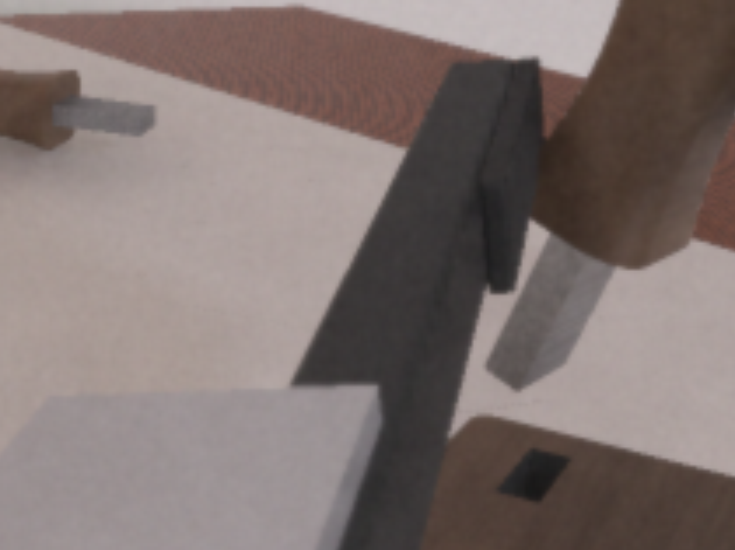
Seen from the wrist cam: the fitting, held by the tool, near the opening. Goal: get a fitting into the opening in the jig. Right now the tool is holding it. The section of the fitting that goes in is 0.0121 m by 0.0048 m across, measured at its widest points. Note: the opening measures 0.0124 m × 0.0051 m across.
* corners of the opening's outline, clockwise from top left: [530, 447], [572, 458], [539, 503], [494, 491]
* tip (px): [524, 367]
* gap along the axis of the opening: 10 mm
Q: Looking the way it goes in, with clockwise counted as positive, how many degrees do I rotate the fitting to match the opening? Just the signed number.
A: -9
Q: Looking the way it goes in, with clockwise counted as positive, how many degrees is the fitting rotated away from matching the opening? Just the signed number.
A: +9
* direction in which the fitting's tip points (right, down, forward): [-0.43, 0.84, 0.32]
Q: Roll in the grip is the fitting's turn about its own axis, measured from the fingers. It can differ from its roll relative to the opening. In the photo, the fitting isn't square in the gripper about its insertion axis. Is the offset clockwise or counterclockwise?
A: Clockwise
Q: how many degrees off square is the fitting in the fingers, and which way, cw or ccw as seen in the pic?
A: 24° cw
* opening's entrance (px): [534, 474]
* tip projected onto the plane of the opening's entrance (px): [512, 453]
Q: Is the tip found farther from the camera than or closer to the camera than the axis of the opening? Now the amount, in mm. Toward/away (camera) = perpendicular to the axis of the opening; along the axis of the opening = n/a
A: 4 mm farther
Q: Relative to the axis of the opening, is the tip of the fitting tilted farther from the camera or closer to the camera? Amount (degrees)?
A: 5° farther
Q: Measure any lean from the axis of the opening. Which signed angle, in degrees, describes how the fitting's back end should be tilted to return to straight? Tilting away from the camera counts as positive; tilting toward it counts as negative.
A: +5°
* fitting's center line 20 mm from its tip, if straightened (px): [547, 195]
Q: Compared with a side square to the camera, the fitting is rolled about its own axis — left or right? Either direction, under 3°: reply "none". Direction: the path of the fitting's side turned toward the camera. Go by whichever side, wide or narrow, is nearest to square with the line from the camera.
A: left
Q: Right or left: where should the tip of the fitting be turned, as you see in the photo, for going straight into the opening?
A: right
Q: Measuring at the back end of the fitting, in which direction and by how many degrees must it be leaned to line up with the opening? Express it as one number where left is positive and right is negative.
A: +18°
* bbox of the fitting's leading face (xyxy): [484, 344, 562, 392]
